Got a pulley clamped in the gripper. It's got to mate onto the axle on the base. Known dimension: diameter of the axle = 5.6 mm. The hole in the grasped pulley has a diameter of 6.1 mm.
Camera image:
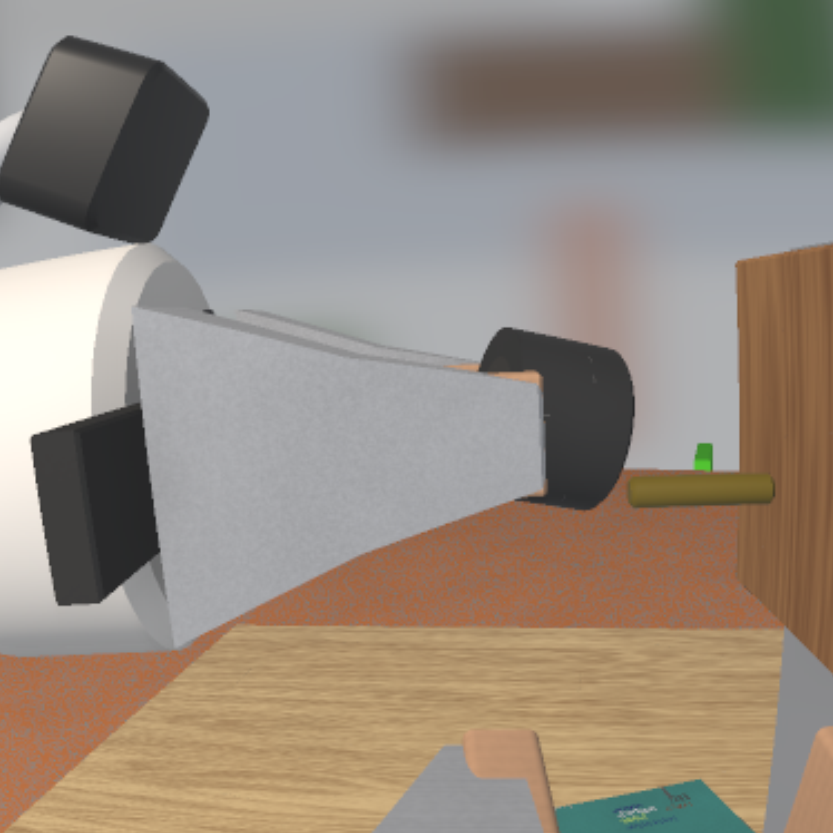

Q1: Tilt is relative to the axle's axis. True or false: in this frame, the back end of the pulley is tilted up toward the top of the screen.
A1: True
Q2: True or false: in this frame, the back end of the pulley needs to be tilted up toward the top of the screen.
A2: False
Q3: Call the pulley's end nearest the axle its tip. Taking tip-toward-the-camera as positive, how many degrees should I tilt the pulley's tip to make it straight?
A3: 16 degrees
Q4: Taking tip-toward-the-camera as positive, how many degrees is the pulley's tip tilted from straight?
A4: -16 degrees
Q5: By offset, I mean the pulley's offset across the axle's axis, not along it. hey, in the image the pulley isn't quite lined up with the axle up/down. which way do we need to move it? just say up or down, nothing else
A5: down
